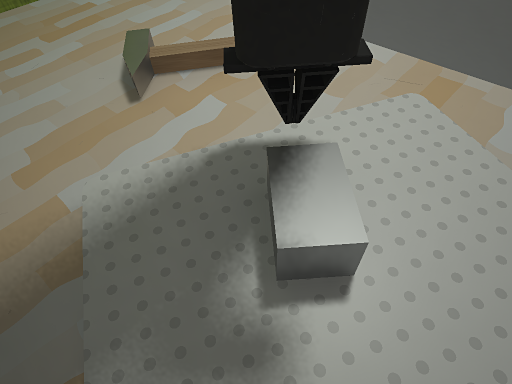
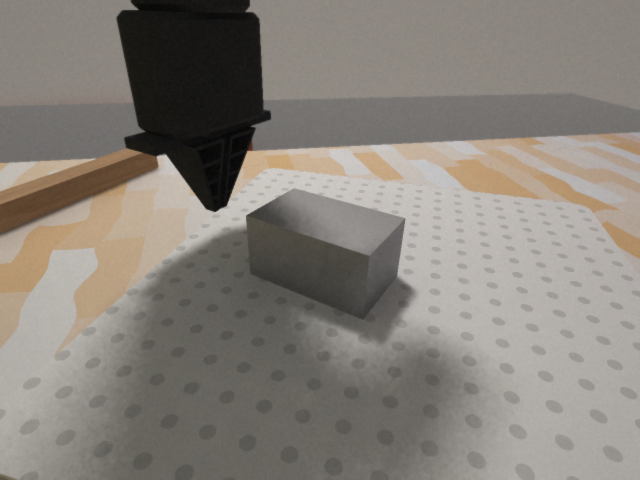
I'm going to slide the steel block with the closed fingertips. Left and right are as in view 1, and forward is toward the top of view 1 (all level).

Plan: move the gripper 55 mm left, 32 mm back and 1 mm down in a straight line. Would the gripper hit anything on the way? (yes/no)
no
